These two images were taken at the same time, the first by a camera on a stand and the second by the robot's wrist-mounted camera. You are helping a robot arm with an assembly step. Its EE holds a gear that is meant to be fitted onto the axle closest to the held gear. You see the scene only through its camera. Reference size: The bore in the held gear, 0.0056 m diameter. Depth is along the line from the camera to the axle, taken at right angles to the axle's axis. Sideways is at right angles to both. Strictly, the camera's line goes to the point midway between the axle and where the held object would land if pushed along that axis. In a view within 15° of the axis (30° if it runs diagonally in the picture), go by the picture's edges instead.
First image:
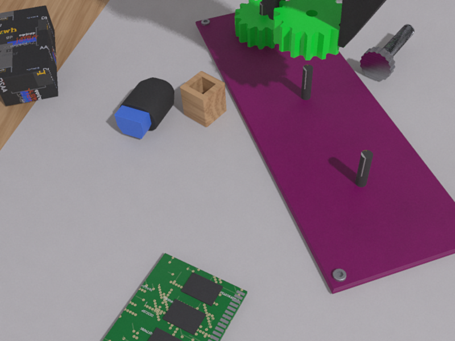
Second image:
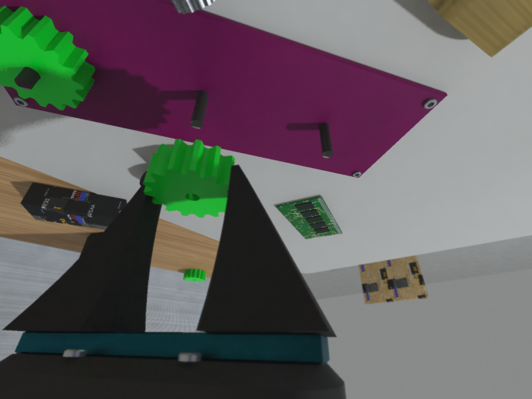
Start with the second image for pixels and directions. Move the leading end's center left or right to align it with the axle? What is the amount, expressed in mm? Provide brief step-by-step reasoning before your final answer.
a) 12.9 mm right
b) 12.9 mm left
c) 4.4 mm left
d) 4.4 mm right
Leading end at (197, 169), axle at (196, 124)
Gap along the axis ≈ 22.6 mm
Pushed straight on, it lands at (205, 130)
Its miss has a component of 10.1 px right
Scale that way ≈ 2.3 px/mm
Offset = 10.1 / 2.3 = 4.4 mm
Final answer: c
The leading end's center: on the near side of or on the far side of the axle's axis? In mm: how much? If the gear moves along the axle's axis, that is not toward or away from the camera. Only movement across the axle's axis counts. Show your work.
The second image: leading end at (197, 169), axle at (196, 124)
The first image: leading end at (309, 37), axle at (308, 67)
Let g be the gap along the axis, d the offset away from the second image's camera, and s the offset to the right in the second image
s ≈ 4.4 mm
In the second image it looks 17.6 mm out along the axis: 0.71 g + 0.7 d - 0.02 s = 17.6
In the first image it looks 14.6 mm out along the axis: 0.78 g - 0.24 d - 0.57 s = 14.6
Solving: g = 22.6 mm, d = 2.3 mm
Final answer: 2.3 mm to the far side
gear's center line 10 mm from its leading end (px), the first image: (311, 19)
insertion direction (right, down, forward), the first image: [0.05, 0.65, 0.76]
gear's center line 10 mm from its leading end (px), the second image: (193, 189)
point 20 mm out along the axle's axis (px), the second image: (188, 159)
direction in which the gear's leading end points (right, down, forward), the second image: [0.02, -0.86, 0.51]
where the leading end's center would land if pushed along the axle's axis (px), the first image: (306, 73)
